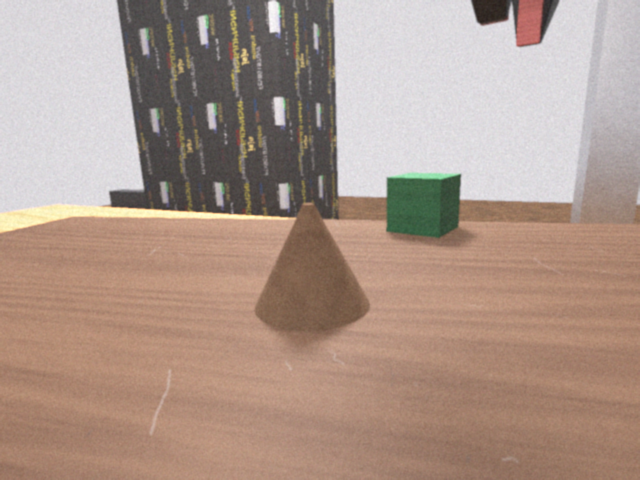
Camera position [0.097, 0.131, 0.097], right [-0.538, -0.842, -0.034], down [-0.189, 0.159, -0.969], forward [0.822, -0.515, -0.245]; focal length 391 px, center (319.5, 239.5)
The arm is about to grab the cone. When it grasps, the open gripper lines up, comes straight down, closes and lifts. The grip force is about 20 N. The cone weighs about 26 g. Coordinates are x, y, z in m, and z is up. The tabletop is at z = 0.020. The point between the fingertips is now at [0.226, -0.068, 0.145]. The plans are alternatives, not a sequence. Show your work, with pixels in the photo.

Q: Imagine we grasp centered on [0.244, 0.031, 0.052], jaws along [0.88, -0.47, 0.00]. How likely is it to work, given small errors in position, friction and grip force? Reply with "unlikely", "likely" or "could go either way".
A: Open fingertips: [328, 225] and [343, 255]
Their height above the table: 0.032 m
Way in: clear.
The fingers overlap it by 0.010 m from their tips.
They meet a corner or a slope.
That's too steep for friction to hold.
Answer: unlikely

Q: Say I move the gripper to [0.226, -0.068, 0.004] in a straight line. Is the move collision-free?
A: Path of the gripper's tip: [512, 35] to [492, 297]
Height above the table: 0.125 m to -0.016 m
After 0.126 m, a finger hits the table at [465, 285].
Answer: No.
